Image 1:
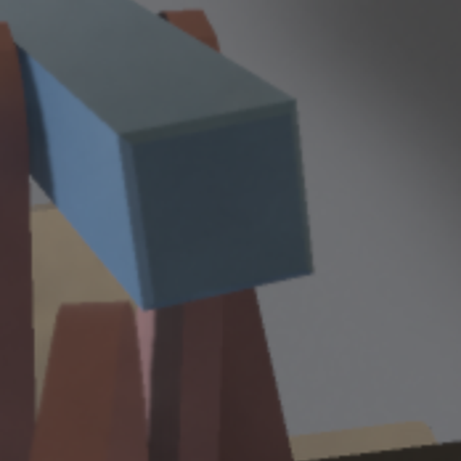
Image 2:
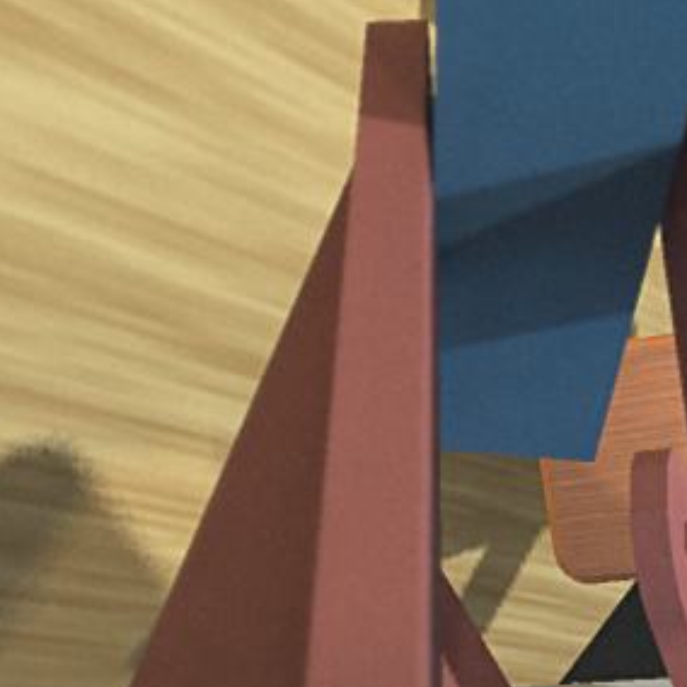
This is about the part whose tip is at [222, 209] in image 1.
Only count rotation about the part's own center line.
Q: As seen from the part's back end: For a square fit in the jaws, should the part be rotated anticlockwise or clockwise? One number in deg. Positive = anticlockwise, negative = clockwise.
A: 6
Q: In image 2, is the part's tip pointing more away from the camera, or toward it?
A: away
